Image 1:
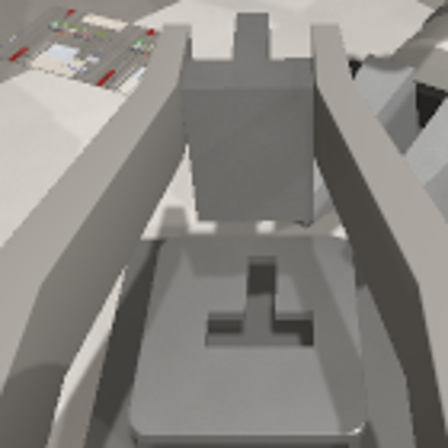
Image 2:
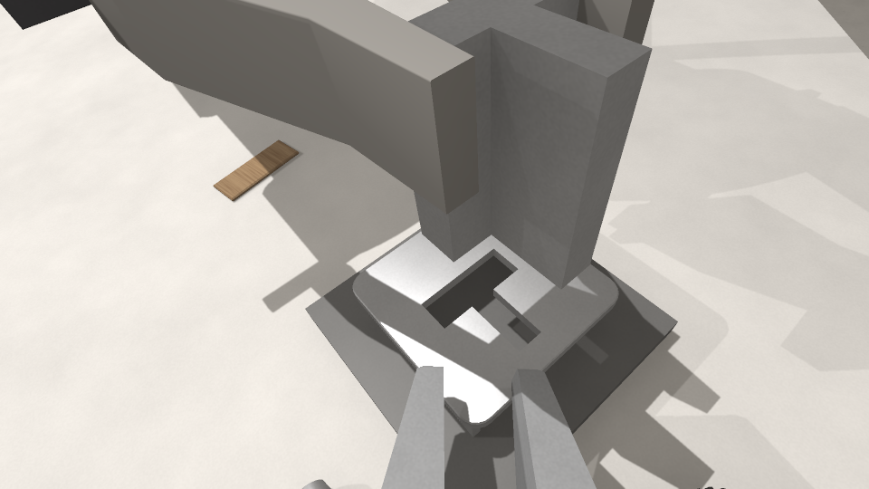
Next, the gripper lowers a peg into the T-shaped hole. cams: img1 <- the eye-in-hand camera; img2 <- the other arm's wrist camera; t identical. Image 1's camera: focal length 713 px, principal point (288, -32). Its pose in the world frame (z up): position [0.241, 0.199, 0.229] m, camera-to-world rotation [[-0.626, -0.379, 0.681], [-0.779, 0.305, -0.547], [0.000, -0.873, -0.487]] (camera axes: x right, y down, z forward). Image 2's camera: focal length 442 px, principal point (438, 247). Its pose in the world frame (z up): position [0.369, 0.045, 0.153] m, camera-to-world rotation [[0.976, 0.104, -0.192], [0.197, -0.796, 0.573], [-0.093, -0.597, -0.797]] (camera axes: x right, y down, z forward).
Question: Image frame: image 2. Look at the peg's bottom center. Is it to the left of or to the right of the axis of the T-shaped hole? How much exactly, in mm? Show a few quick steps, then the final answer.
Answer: Bottom at (519, 235), T-shaped hole at (492, 306)
Gap along the axis ≈ 44.1 mm
Pushed straight in, it lands at (512, 323)
Its miss has a component of 20.4 px to the right
Scale that way ≈ 3.22 px/mm
Offset = 20.4 / 3.22 = 6.3 mm
Answer: 6.3 mm right
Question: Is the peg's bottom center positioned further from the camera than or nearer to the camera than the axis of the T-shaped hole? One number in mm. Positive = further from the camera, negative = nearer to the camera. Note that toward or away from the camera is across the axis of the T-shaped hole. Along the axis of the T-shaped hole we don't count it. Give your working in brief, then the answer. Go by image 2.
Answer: Image 2: bottom at (519, 235), T-shaped hole at (492, 306)
Image 1: bottom at (257, 177), T-shaped hole at (260, 298)
Let g be the gap along the axis, d the offset away from image 2's camera, and s the offset to the right in image 2
s ≈ 6.3 mm
In image 2 it looks 16.5 mm out along the axis: 0.49 g + 0.87 d - 0.04 s = 16.5
In image 1 it looks 32.6 mm out along the axis: 0.59 g - 0.52 d + 0.62 s = 32.6
Solving: g = 43.8 mm, d = -5.4 mm
Answer: -5.4
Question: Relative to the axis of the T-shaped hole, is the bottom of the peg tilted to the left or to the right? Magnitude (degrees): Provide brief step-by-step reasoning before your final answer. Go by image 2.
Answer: Bottom at (519, 235)
30 mm back along its center line: (527, 126)
If it were straight, that would be at (528, 129)
The difference has a component of 1.1 px to the left
At about 5.76 px/mm, that's 1.1 / 5.76 = 0.2 mm
Its back end leans asin(0.2 / 30) = 0° that way
Answer: 0°
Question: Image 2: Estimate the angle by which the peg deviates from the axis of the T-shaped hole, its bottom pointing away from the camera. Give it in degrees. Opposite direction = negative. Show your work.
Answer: Bottom at (519, 235)
30 mm back along its center line: (527, 126)
If it were straight, that would be at (528, 129)
The difference has a component of 3.6 px further from the camera
At about 3.64 px/mm, that's 3.6 / 3.64 = 1.0 mm
Its back end leans asin(1.0 / 30) = 2° that way, so its bottom points nearer to the camera
Answer: -2
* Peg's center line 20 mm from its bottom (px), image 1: (254, 126)
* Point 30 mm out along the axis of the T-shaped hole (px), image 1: (259, 232)
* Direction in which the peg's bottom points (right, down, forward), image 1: [0.02, 0.86, 0.51]
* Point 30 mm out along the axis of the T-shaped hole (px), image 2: (492, 251)
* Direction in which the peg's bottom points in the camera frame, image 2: [0.09, 0.62, 0.78]
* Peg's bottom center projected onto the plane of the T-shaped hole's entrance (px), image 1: (260, 275)
